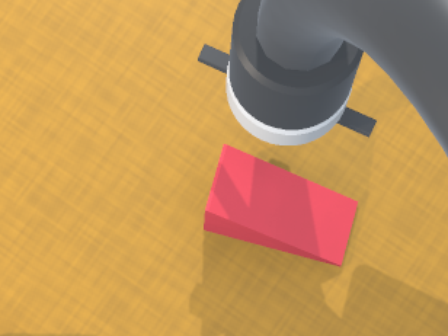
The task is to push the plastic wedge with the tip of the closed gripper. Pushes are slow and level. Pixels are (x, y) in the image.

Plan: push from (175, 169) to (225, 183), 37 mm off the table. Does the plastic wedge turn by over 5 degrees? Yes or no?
No
